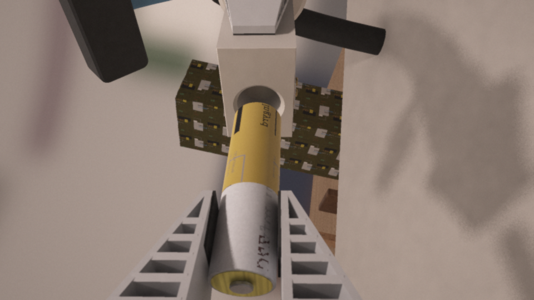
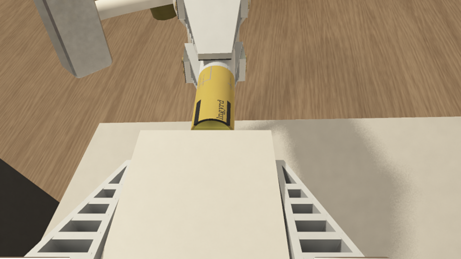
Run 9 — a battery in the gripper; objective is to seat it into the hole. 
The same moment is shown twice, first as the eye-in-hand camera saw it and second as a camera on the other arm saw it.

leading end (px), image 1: (257, 119)
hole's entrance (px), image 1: (258, 106)
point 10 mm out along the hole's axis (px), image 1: (258, 121)
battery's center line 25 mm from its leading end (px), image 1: (253, 168)
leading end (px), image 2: (212, 135)
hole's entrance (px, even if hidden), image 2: (219, 157)
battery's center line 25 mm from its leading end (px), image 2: (215, 96)
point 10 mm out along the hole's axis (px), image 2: (220, 139)
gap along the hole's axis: 12.5 mm
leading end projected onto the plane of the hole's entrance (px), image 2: (210, 158)
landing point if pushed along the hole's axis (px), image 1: (258, 99)

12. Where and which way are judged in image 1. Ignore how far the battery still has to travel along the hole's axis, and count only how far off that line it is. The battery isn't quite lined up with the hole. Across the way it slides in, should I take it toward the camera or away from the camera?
away

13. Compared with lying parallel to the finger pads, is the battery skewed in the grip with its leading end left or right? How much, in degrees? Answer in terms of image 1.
2° right

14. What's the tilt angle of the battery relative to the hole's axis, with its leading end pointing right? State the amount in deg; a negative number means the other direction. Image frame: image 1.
+2

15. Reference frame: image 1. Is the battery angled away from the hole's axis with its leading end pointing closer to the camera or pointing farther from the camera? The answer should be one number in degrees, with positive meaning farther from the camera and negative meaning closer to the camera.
-1
